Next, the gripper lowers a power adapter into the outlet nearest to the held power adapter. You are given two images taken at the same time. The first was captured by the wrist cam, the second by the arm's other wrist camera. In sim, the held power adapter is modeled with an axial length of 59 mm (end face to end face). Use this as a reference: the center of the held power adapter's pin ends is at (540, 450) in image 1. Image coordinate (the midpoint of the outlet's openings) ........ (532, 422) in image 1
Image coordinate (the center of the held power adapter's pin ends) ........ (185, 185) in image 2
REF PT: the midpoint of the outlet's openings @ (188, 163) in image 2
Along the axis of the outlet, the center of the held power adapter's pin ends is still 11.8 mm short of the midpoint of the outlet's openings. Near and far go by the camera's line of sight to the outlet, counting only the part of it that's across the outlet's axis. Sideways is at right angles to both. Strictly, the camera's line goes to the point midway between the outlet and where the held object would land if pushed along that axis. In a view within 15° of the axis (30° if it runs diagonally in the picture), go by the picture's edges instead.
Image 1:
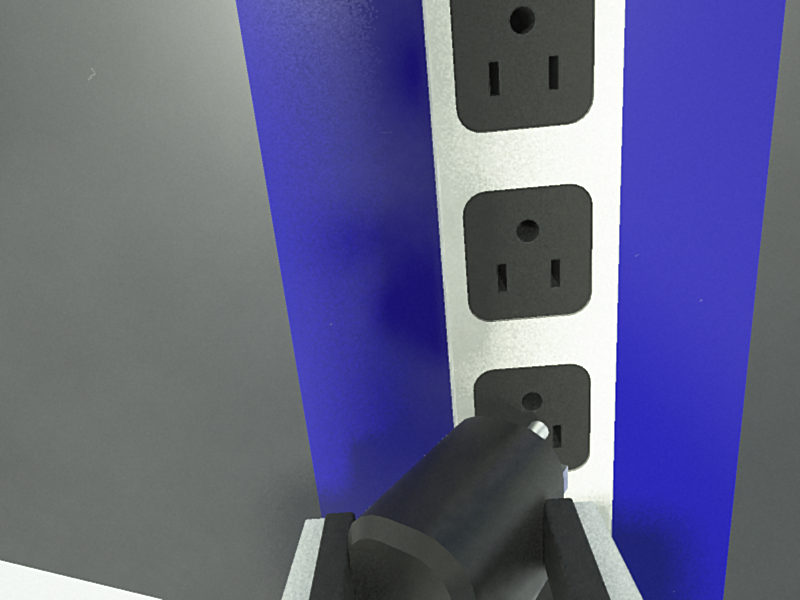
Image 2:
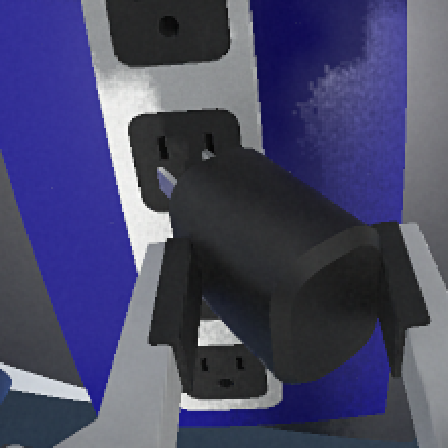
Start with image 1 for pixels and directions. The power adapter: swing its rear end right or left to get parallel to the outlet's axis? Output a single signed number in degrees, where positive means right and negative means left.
32
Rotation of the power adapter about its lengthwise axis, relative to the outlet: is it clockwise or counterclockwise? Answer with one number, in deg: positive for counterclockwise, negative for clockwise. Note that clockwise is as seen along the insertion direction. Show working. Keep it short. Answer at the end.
Across its tip, its midline runs from (513, 443) to (568, 457)
Matched to the outlet, that would run from (513, 443) to (568, 457)
So it's rolled about 0°
Answer: 0
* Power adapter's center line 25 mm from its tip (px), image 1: (493, 508)
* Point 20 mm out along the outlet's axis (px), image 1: (548, 467)
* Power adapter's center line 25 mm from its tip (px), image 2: (239, 233)
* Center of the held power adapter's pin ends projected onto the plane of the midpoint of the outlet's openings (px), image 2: (189, 161)
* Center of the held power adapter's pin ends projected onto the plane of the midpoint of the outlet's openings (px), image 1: (531, 424)
